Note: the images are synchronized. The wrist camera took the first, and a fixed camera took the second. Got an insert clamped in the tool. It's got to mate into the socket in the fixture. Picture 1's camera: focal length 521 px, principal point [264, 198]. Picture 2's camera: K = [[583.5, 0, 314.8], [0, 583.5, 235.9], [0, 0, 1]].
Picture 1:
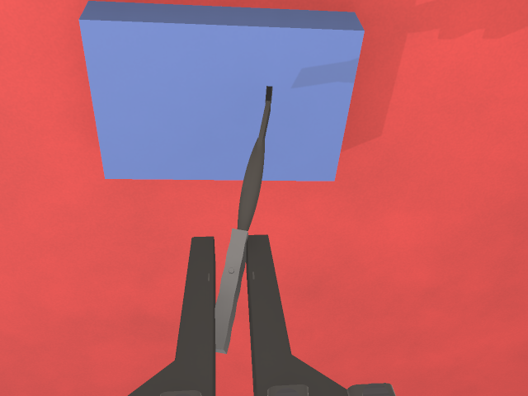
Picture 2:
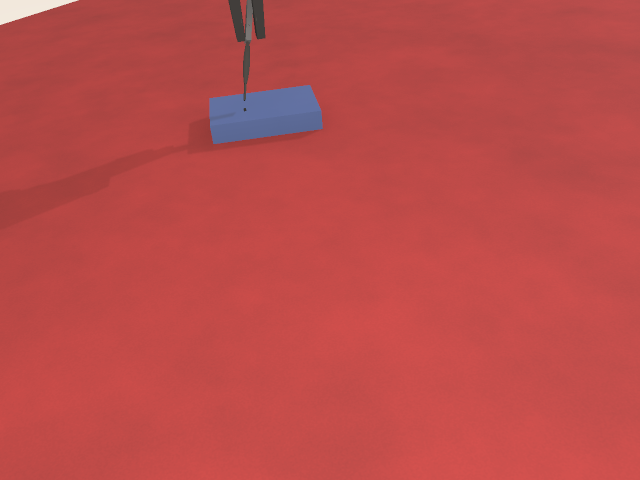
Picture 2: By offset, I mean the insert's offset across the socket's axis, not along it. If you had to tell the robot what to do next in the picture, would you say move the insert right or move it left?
I'd say move it left.
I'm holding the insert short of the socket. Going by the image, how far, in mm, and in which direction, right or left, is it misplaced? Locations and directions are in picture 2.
0.7 mm, right
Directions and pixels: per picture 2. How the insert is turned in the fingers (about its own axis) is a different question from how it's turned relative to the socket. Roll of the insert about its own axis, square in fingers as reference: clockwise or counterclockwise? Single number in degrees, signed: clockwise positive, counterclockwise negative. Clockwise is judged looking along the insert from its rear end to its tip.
-3
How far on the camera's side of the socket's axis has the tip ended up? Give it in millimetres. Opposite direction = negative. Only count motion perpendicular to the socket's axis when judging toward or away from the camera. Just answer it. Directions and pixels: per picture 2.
0.4
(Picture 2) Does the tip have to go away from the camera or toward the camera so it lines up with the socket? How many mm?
Away, 0.4 mm
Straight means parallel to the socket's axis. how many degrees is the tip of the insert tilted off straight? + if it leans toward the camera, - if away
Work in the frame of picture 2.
+28°
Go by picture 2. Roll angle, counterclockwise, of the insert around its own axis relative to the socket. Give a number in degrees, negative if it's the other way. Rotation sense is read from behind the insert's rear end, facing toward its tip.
3
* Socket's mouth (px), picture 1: [268, 94]
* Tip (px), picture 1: [268, 105]
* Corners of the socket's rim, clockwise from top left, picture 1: [267, 86], [272, 86], [270, 103], [265, 103]
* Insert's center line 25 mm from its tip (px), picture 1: [250, 192]
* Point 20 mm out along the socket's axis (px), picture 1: [275, 136]
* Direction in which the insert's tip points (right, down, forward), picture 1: [0.18, -0.91, 0.37]
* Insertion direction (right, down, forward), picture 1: [-0.07, -0.65, 0.76]
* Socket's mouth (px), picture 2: [244, 109]
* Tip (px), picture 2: [244, 100]
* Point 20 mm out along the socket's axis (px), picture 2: [240, 79]
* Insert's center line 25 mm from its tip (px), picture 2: [246, 60]
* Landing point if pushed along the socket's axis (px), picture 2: [246, 109]
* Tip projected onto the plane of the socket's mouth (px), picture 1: [266, 93]
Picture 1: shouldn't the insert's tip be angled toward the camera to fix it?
no
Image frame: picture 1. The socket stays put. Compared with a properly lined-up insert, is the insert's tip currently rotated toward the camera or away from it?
The tip is rotated 25° toward the camera.
